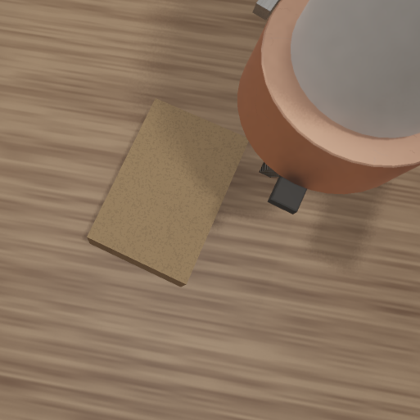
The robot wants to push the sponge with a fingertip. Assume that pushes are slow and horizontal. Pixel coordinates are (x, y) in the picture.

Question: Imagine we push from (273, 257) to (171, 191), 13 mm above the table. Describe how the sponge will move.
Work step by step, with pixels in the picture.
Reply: In the picture, it goes mostly left.
The center of mass is at (168, 192).
The push's line passes through the center of mass.
Pushing left, through the center of mass, slides it with almost no turn.
Answer: It slides along with almost no turn.
